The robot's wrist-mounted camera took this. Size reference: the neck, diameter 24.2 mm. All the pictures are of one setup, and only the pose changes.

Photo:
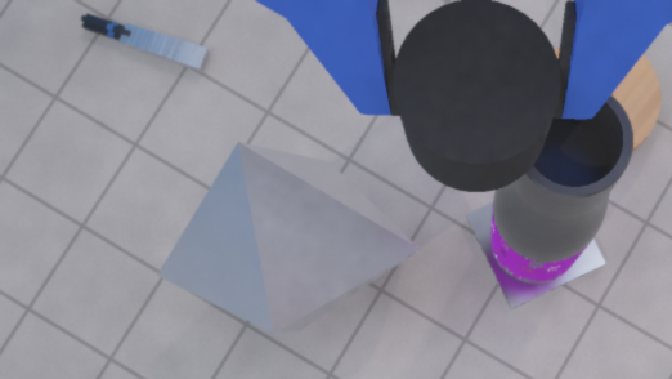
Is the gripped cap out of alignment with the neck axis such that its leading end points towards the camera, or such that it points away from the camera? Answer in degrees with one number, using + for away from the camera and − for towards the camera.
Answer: 1.8

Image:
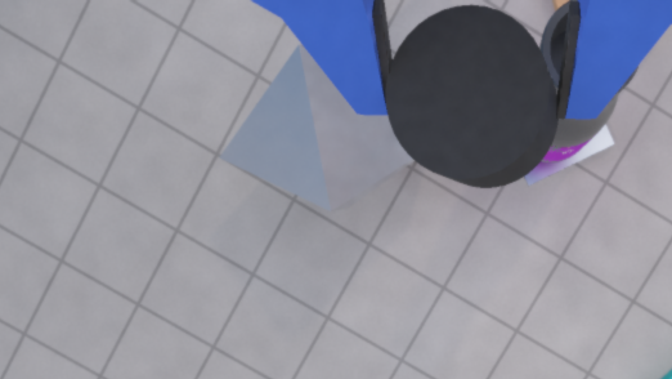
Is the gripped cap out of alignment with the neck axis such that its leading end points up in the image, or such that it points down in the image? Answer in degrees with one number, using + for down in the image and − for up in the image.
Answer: 0.2
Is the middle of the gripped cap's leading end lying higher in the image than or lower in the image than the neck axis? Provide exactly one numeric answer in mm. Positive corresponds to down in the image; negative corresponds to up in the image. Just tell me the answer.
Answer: 21

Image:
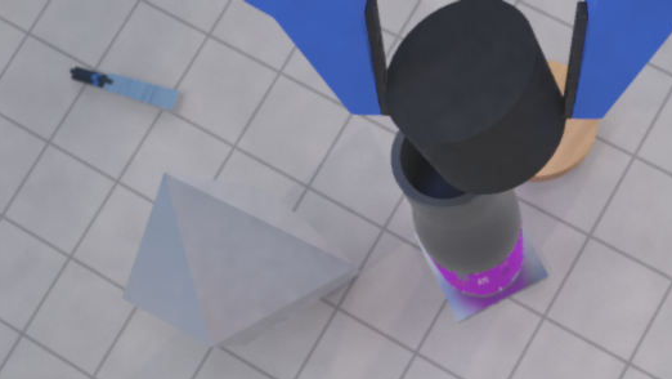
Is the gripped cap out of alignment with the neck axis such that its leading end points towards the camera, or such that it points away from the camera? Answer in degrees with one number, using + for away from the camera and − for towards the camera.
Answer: -13.0
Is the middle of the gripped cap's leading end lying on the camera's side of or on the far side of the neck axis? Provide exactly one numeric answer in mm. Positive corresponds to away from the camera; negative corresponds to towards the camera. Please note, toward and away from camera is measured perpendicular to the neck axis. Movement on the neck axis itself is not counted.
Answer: -3

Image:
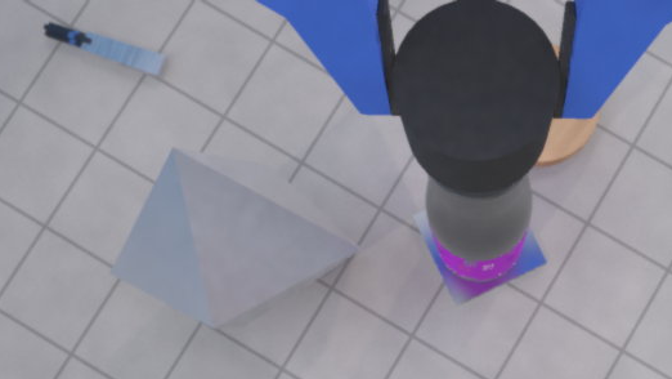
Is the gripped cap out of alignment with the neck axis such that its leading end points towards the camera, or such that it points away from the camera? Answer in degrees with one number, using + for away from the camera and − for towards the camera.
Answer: 0.0
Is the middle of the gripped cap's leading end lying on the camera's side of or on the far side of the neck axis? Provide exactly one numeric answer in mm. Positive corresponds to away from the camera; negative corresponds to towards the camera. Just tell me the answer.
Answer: 0

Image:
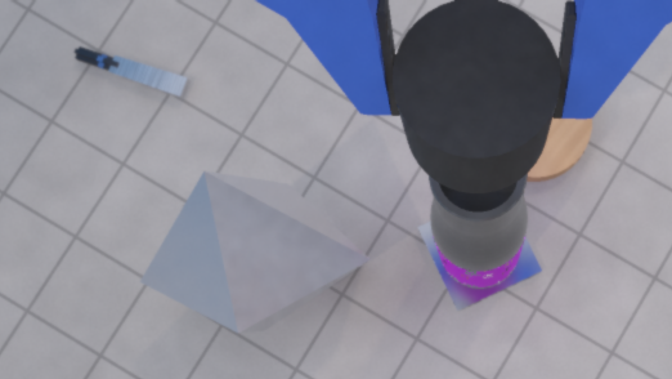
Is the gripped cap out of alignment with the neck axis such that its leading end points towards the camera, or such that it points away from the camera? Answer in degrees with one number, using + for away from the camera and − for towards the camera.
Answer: -1.5
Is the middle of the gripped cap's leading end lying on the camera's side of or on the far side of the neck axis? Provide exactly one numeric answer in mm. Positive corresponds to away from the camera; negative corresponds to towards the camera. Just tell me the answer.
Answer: 0

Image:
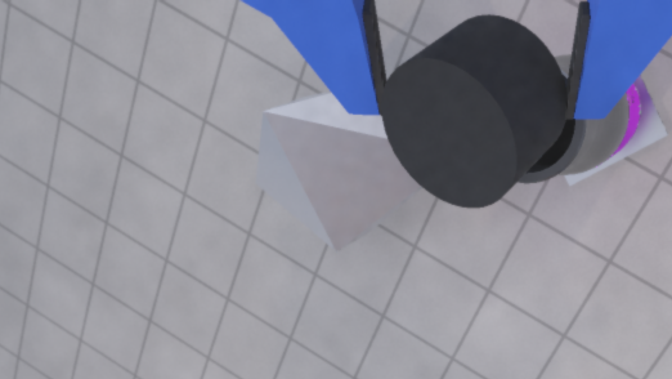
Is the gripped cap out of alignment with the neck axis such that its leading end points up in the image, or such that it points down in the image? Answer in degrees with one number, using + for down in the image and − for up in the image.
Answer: -24.4
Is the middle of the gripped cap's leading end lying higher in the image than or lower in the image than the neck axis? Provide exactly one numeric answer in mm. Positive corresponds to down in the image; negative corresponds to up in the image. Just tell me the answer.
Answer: -6

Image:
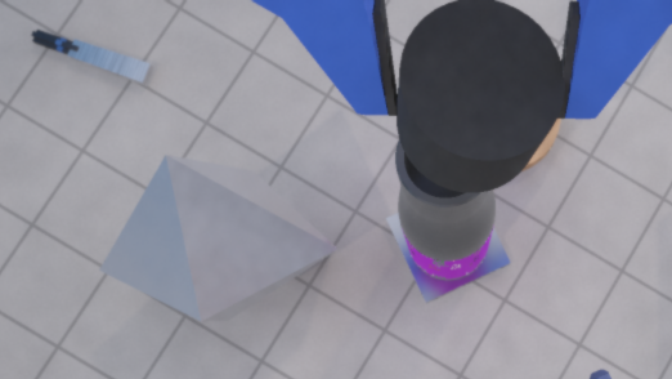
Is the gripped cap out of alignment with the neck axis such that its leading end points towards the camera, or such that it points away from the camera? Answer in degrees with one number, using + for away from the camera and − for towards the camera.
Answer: -0.1
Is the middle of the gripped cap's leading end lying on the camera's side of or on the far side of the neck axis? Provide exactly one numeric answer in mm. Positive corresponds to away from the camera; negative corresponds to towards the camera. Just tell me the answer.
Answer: -3

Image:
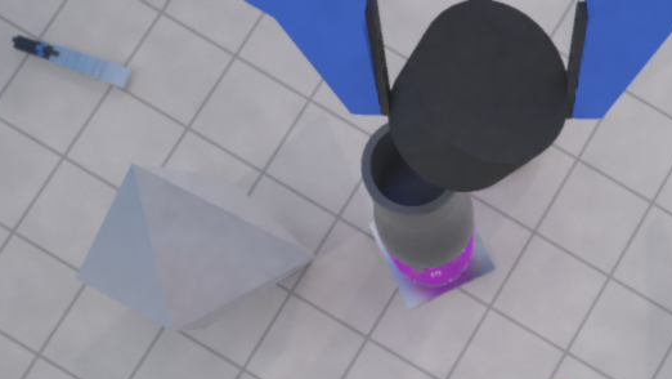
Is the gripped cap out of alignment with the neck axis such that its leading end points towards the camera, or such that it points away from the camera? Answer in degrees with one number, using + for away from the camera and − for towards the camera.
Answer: 3.7
